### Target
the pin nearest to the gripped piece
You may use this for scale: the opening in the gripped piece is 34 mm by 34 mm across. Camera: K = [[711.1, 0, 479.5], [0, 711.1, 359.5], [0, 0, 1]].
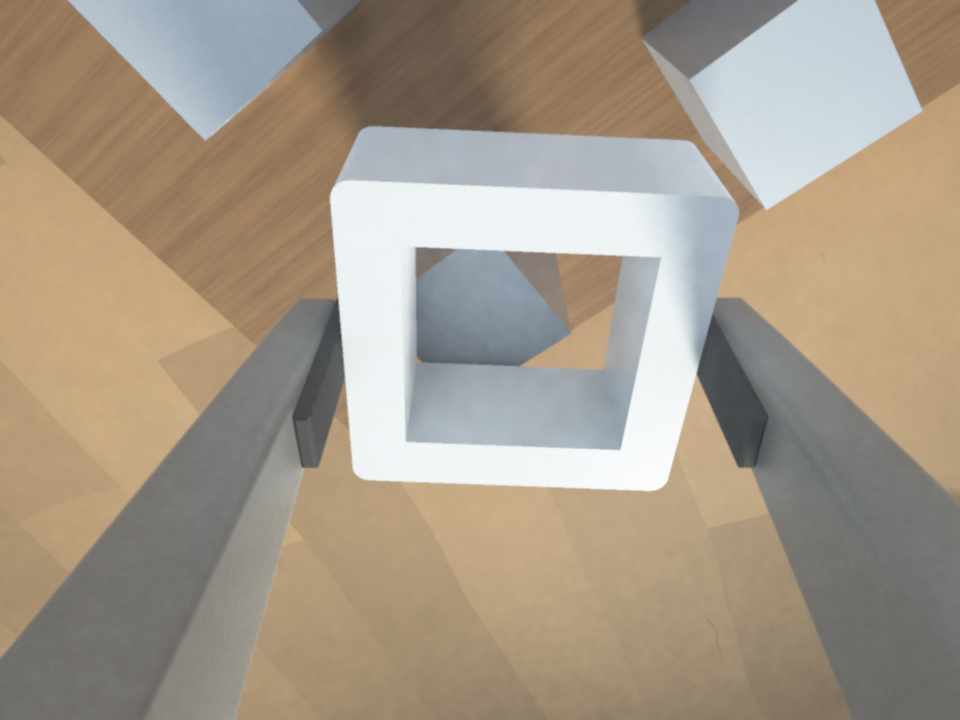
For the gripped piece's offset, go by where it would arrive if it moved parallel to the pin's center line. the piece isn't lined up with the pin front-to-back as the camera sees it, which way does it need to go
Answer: back, away from the camera
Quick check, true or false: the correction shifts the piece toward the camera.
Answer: False
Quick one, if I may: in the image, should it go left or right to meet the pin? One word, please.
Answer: left
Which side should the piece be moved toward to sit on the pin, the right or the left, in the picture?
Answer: left
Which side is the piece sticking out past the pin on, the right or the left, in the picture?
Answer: right
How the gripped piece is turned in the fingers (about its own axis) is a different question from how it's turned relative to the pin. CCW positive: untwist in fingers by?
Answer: +3°
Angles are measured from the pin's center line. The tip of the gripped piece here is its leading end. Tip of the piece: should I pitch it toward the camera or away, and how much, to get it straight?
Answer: Away, 3°
